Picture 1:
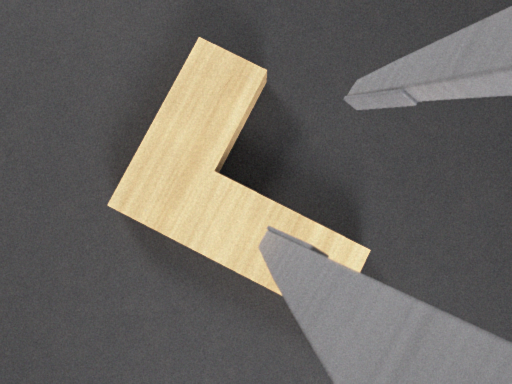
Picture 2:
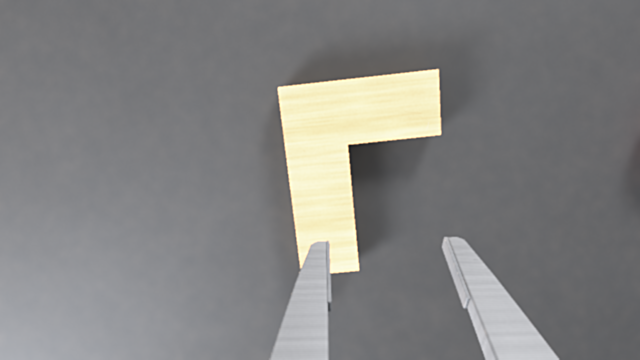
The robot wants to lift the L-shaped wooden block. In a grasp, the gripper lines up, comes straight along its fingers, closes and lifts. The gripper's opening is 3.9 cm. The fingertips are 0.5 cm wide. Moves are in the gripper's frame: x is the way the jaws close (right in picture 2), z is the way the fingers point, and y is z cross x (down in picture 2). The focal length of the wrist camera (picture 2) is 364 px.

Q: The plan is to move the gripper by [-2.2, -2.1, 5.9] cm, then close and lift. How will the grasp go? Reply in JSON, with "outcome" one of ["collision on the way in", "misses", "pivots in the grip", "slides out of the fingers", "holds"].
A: {"outcome": "misses"}

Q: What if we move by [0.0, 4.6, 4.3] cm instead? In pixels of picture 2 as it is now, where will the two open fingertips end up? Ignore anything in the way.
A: [330, 245] and [406, 242]

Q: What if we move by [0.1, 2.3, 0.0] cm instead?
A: [334, 286] and [436, 283]

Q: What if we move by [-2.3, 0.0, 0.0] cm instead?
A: [263, 246] and [375, 243]

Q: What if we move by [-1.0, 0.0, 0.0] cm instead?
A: [299, 245] and [412, 242]
